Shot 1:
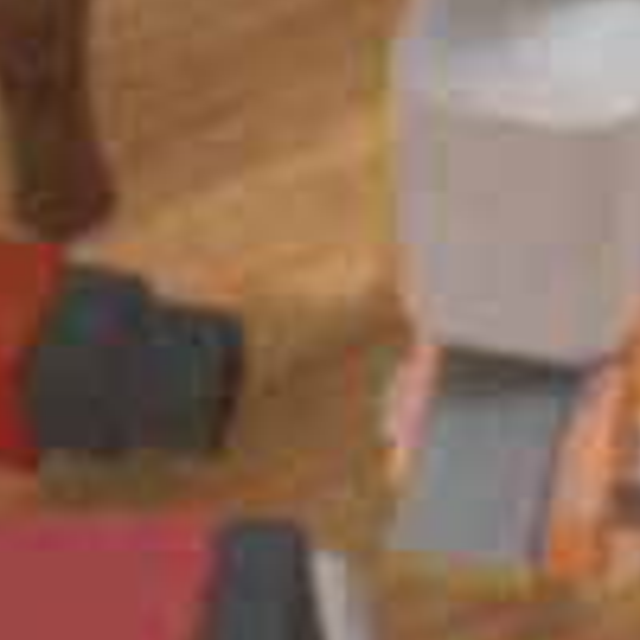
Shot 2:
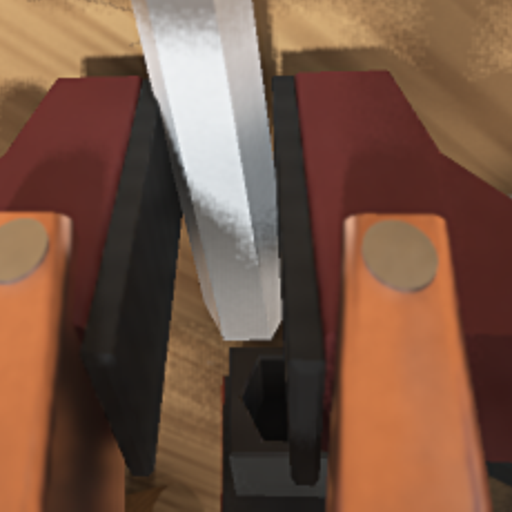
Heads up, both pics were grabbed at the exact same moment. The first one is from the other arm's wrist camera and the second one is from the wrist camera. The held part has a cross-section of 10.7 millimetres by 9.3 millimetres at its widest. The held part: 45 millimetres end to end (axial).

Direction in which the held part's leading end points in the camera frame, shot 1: [-0.98, -0.17, 0.05]
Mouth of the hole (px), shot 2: x=282, y=396
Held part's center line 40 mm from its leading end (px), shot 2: x=194, y=19

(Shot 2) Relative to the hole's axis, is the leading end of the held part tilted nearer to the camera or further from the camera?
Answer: Nearer
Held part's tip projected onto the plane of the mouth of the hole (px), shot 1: x=239, y=373

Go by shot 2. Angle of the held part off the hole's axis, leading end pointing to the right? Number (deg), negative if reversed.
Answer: 3

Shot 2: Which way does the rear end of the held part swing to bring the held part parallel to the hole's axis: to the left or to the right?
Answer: Right
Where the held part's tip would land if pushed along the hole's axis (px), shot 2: x=256, y=382
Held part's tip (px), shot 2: x=247, y=300

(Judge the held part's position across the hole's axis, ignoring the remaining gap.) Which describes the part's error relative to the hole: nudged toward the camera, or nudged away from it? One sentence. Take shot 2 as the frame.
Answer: It's nudged away from the camera.
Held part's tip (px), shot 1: x=390, y=400
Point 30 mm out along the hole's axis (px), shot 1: x=455, y=426
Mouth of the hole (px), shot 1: x=230, y=386
